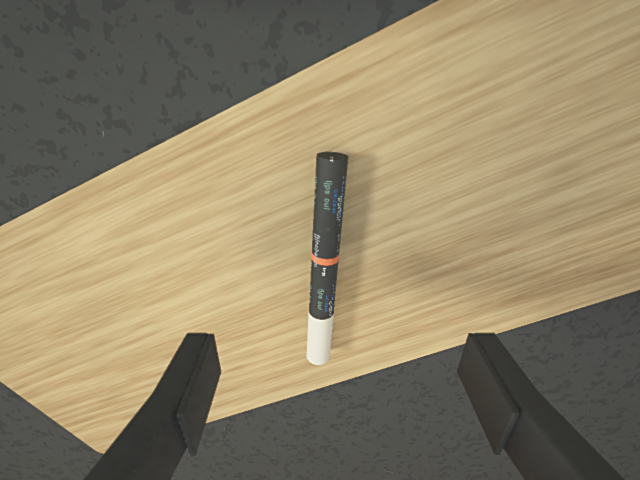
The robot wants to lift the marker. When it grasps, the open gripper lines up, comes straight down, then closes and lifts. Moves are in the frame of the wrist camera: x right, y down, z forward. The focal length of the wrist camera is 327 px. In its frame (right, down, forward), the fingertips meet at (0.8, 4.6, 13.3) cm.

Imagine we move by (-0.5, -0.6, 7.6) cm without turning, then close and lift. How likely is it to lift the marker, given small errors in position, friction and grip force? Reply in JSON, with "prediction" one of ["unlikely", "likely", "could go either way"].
{"prediction": "likely"}
